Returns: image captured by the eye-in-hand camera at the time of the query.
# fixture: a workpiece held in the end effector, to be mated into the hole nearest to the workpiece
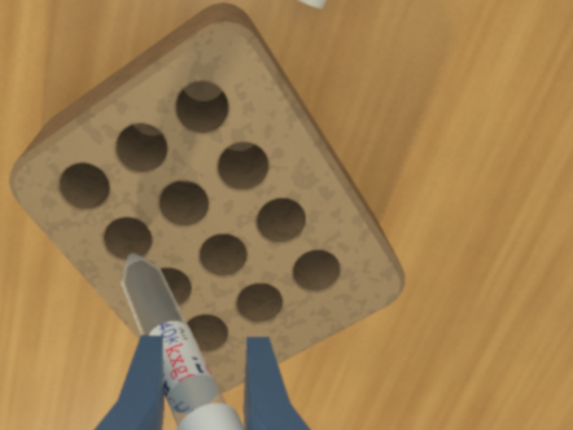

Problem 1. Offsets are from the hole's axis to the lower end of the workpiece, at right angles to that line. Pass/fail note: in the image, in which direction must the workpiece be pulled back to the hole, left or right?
Left
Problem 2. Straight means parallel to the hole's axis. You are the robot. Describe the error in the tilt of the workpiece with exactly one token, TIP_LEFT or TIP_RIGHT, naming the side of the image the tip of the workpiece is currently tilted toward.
TIP_LEFT
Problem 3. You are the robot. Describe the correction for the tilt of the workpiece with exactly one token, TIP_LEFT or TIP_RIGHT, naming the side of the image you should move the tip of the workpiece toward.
TIP_RIGHT
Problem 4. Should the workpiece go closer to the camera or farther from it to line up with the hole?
Closer
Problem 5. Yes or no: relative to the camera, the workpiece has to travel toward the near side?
Yes
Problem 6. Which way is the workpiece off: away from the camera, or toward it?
away
